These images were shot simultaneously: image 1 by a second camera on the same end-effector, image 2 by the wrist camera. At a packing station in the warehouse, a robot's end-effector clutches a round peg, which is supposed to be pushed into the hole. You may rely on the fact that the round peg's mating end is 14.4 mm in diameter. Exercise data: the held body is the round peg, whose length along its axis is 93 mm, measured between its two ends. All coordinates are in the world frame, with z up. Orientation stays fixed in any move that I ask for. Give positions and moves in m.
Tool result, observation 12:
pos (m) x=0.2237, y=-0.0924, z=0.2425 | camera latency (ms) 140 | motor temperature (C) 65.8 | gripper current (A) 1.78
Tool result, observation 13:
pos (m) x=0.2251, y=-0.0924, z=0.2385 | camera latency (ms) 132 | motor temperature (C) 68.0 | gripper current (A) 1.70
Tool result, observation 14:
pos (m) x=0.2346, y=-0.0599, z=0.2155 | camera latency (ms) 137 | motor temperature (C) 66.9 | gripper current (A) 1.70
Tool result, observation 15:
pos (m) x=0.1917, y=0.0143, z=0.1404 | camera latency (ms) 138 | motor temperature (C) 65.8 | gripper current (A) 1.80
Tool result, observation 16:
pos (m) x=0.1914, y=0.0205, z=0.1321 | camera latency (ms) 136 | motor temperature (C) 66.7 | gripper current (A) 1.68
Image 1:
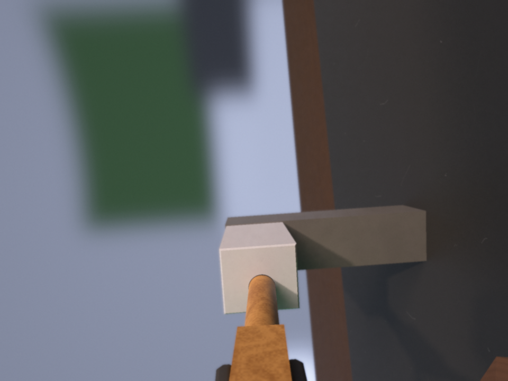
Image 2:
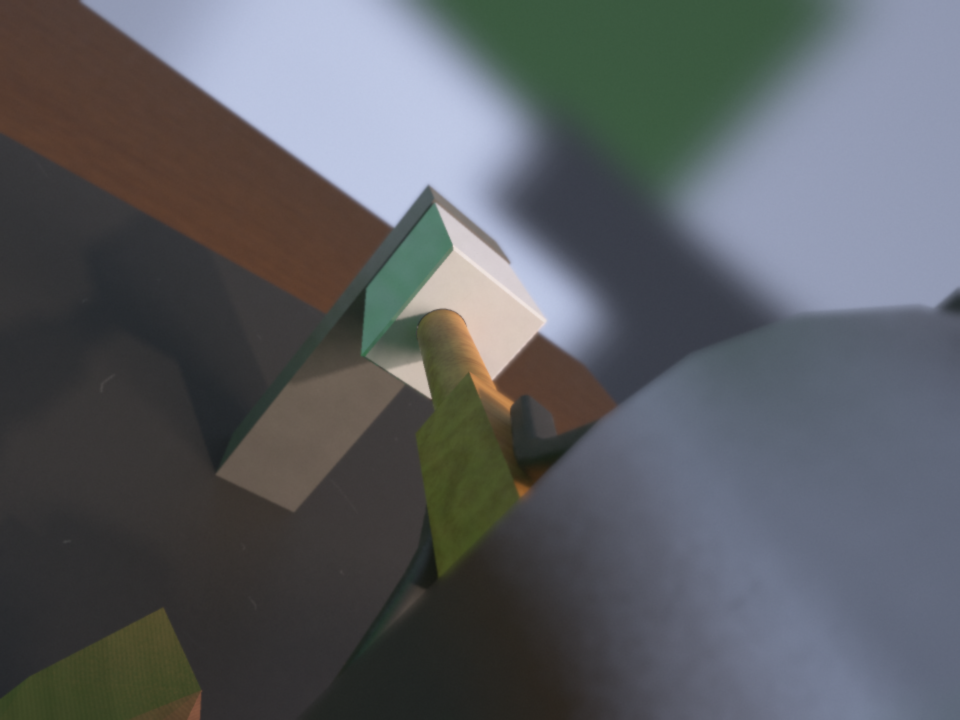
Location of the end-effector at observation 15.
x=0.1917, y=0.0143, z=0.1404
